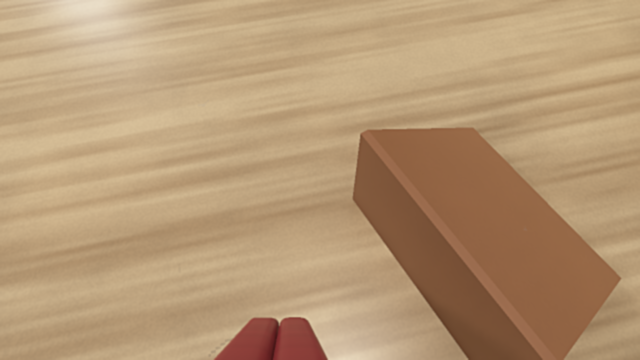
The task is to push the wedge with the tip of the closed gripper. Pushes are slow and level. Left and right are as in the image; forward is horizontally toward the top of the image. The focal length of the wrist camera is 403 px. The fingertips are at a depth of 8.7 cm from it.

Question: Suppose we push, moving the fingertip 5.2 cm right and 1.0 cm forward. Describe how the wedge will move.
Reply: It slides, and turns counterclockwise by about 30° (seen from above).

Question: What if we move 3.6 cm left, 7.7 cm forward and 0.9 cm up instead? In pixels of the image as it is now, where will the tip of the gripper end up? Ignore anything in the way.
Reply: [164, 46]
